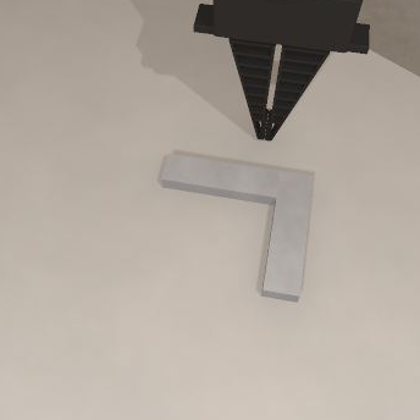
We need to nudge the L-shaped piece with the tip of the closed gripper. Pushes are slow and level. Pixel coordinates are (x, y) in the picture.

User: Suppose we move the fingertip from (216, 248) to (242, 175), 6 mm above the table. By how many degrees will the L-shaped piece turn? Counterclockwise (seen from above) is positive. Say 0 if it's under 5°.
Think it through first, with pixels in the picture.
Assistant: In the picture, it goes mostly up.
The center of mass is at (256, 207).
The push's line passes left of the center of mass.
Pushing up, left of the center of mass, turns it clockwise.
Answer: -12
